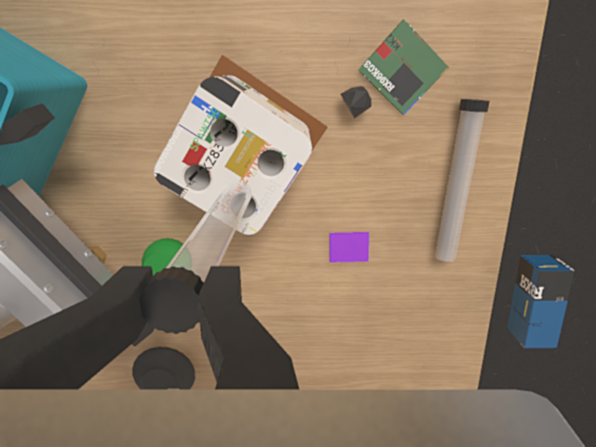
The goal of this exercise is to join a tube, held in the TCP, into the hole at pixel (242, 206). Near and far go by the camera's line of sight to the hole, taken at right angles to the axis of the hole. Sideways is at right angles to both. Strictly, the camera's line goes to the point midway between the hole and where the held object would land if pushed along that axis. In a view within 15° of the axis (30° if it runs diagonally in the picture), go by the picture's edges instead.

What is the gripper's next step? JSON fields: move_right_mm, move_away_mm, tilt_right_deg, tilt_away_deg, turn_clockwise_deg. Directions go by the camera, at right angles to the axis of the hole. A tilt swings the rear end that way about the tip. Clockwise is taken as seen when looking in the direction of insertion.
{"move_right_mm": 5.2, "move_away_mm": 11.7, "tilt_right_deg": 1, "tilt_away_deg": -1, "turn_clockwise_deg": 0}
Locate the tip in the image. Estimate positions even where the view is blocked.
(238, 191)
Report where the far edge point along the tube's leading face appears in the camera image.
(234, 202)
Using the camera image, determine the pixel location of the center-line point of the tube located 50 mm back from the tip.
(218, 226)
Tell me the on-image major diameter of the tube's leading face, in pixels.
25 px
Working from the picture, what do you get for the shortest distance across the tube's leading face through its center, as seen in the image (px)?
23 px
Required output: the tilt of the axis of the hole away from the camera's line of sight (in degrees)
19°
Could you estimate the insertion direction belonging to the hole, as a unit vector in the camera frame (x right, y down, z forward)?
[0.00, -0.34, 0.94]
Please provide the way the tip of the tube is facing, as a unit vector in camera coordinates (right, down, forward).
[0.03, -0.35, 0.94]
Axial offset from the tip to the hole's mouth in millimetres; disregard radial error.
15 mm
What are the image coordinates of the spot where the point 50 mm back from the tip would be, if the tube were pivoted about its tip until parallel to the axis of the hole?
(222, 225)
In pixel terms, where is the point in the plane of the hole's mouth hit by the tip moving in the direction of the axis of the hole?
(242, 184)
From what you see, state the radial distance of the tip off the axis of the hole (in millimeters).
13 mm
